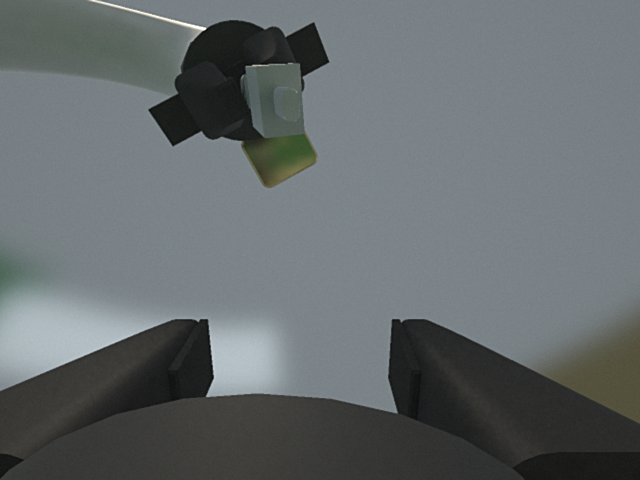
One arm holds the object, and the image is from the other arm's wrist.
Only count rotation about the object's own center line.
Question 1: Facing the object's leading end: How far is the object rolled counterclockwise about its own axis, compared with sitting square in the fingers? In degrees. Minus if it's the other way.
-22
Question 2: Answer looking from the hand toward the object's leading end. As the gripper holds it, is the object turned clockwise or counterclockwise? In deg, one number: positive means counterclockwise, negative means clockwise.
22
